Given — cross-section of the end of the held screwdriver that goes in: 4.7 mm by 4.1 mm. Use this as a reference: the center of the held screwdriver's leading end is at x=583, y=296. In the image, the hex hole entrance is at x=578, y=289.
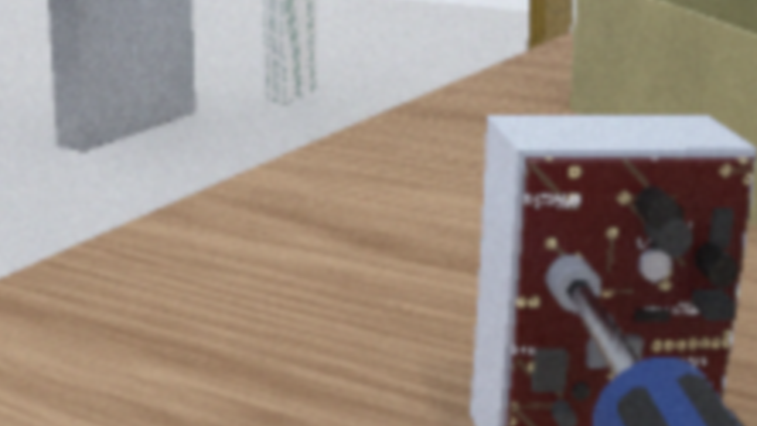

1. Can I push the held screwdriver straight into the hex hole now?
Not yet. Swing the held screwdriver's back end 3 degrees to the right, pivoting on its tip. Roll it 7 degrees clockwise, as seen from its back end. Then guide it straight in.

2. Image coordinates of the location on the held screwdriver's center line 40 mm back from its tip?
x=644, y=399

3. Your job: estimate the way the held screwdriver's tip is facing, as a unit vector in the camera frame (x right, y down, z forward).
[0.03, -0.35, 0.93]

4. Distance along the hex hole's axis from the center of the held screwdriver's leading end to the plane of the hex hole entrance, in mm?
3.1 mm

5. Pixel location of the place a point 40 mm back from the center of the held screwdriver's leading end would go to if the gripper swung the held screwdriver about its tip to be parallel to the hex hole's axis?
x=657, y=398

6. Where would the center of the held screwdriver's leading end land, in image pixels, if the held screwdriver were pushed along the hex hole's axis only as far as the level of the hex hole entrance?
x=578, y=289

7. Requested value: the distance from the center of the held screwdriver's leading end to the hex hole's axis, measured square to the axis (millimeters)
0.1 mm

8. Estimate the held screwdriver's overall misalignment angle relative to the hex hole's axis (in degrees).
3 degrees
